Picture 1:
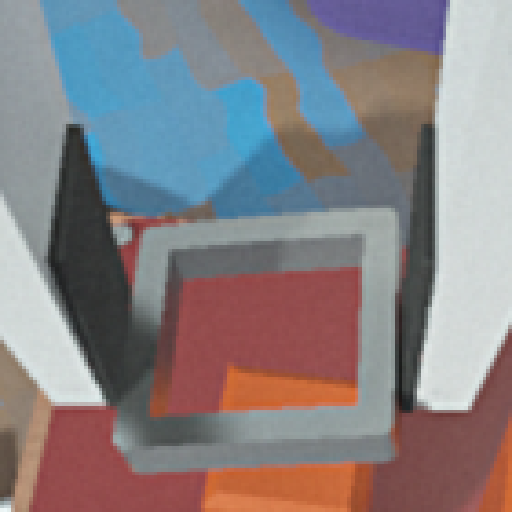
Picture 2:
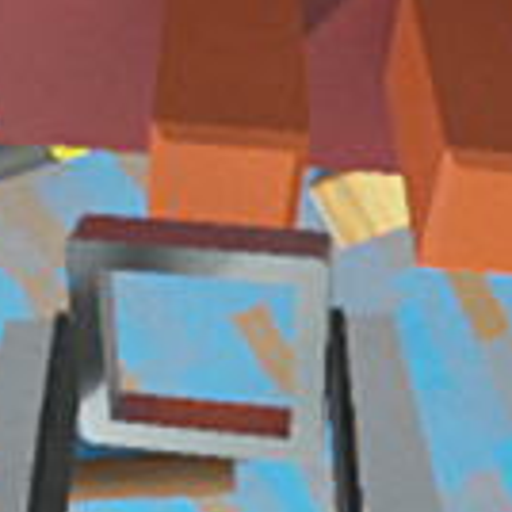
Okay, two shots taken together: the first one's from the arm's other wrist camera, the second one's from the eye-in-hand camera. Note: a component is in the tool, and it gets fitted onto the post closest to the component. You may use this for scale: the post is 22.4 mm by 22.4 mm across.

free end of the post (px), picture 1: [292, 439]
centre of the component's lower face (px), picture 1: [269, 351]
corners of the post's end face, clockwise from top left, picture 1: [239, 372], [367, 389], [348, 509], [216, 491]
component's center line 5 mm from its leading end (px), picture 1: [261, 328]
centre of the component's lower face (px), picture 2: [206, 326]
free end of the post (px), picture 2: [223, 199]
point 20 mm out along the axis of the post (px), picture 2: [222, 290]
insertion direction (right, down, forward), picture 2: [-0.01, -0.64, 0.77]
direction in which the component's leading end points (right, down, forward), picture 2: [0.15, -0.54, 0.83]
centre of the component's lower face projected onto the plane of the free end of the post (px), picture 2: [209, 197]
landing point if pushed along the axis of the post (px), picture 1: [278, 436]
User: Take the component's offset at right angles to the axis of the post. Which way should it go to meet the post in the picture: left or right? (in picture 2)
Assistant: Right
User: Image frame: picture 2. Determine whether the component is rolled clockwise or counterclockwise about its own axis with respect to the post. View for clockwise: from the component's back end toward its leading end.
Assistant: counterclockwise
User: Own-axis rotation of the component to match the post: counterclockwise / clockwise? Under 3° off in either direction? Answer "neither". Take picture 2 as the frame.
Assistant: clockwise
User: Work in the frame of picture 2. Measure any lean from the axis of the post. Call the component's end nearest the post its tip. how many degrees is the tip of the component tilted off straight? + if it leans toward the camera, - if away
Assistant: -6°
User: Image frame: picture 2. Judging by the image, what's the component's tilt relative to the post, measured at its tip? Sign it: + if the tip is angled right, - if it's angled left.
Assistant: 9°
